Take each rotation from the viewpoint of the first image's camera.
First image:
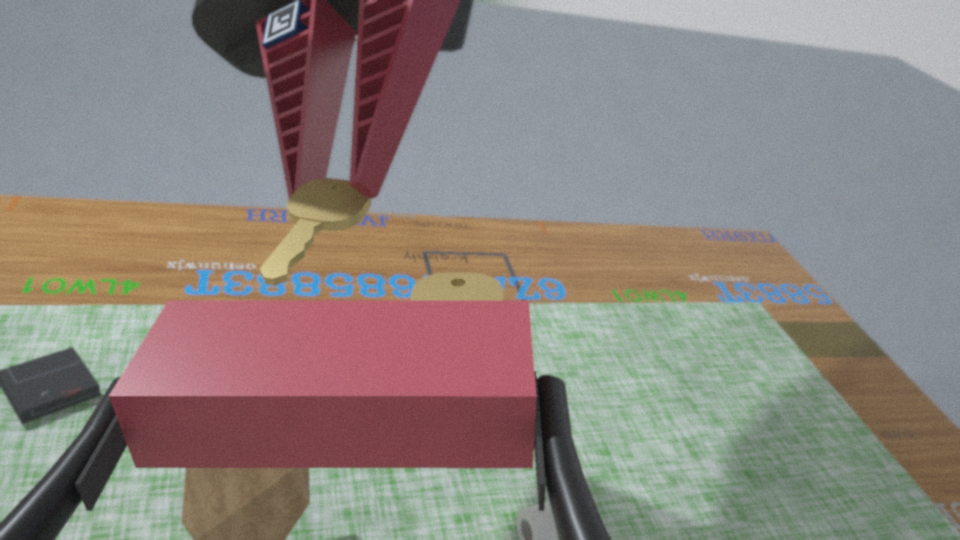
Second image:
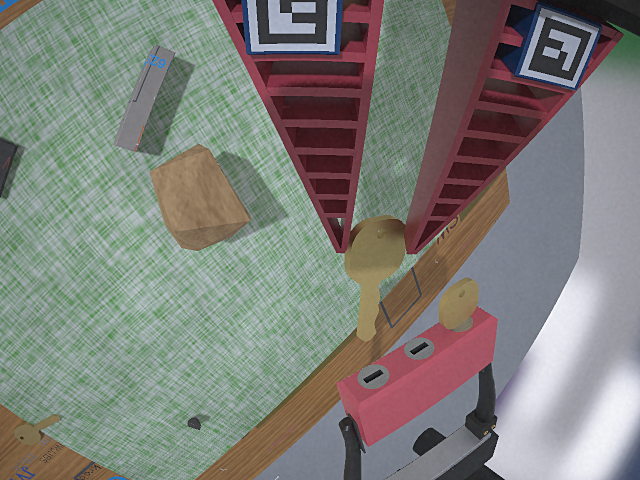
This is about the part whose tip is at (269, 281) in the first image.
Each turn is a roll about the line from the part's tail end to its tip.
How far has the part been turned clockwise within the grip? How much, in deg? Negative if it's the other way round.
+27.2
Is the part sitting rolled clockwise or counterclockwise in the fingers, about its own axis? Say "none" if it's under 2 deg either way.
clockwise
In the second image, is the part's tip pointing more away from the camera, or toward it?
away
